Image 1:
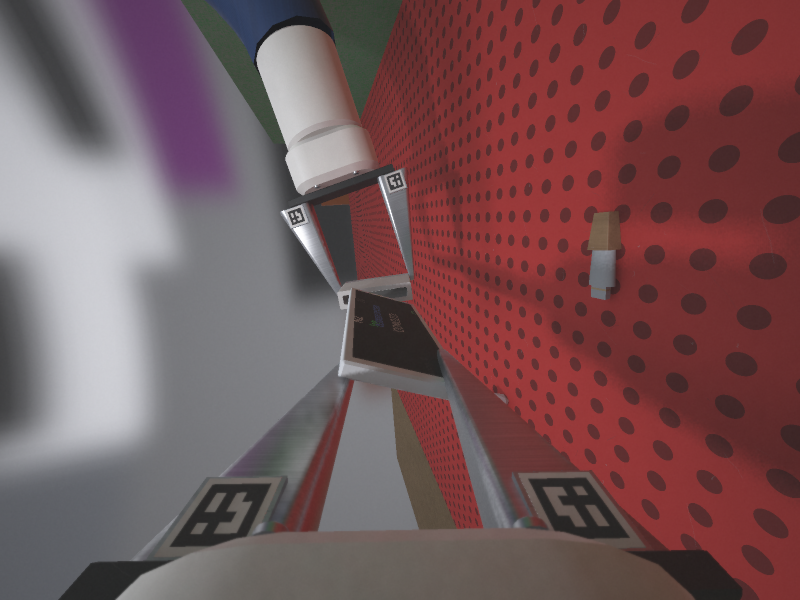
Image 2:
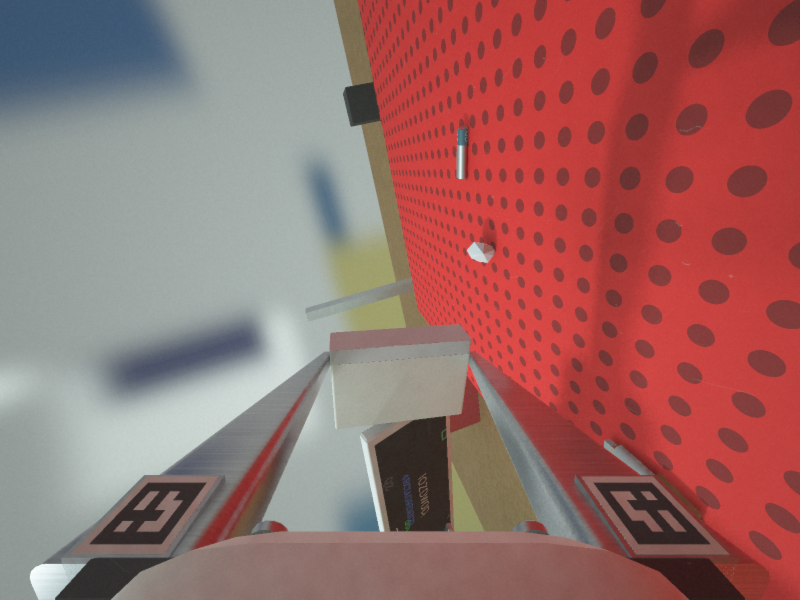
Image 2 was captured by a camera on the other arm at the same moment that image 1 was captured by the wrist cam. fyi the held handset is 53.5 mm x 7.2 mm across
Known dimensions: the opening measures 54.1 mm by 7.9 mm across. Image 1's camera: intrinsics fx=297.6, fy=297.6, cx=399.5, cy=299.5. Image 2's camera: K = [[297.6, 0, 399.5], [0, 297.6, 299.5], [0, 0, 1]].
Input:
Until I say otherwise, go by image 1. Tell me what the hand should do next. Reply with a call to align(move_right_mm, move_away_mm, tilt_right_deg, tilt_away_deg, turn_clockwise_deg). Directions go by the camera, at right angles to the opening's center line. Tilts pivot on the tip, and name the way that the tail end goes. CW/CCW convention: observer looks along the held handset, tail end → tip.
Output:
align(-6.2, -1.1, -7, 3, -25)

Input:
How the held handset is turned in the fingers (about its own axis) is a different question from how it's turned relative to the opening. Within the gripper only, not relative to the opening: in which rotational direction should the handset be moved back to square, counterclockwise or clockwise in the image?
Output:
Counterclockwise

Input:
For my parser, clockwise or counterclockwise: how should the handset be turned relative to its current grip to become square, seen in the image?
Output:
counterclockwise

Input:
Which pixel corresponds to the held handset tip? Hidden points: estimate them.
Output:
(381, 299)

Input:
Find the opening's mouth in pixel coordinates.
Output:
(375, 295)

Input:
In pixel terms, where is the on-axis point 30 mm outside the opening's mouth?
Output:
(372, 306)

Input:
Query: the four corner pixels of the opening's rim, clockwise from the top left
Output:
(342, 295), (406, 286), (407, 295), (344, 304)

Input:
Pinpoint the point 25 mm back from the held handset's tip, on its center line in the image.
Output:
(384, 308)

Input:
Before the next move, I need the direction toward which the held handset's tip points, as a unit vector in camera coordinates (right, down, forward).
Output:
[-0.13, -0.24, 0.96]

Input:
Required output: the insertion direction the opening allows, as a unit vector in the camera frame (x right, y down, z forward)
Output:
[-0.01, -0.26, 0.97]

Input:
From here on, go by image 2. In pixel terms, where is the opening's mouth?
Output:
(398, 409)

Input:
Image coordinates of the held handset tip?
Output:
(407, 409)

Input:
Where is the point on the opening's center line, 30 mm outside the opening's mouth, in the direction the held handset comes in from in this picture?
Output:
(397, 453)

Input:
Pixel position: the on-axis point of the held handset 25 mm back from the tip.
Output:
(411, 443)

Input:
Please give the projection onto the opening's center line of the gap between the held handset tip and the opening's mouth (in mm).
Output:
4

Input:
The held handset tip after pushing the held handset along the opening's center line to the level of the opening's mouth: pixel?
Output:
(407, 403)

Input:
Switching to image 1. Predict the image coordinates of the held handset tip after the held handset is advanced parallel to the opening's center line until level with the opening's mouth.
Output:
(382, 298)
